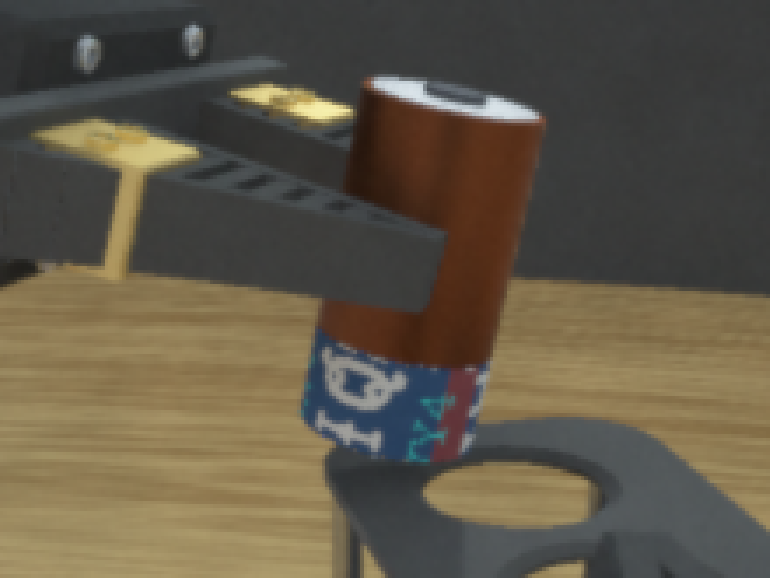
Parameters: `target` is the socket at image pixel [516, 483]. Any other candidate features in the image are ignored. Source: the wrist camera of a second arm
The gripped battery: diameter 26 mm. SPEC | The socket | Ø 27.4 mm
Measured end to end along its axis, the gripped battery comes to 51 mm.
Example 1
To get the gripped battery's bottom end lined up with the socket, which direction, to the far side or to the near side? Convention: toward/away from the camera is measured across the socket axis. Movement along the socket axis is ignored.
near side
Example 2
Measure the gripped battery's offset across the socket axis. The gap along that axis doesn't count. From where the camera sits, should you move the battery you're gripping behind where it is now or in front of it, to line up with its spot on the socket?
In front
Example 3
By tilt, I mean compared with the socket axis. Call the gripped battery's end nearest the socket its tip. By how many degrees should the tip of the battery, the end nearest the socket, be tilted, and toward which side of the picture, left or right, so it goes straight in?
11° to the right
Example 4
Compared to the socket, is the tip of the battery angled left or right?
Left.
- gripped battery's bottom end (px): [385, 428]
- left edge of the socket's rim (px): [423, 481]
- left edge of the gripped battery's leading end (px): [300, 410]
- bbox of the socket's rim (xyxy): [423, 450, 608, 521]
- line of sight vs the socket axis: 68 degrees
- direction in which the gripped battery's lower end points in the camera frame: [-0.17, 0.86, 0.47]
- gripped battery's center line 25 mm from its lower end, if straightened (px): [386, 264]
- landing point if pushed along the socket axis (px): [385, 467]
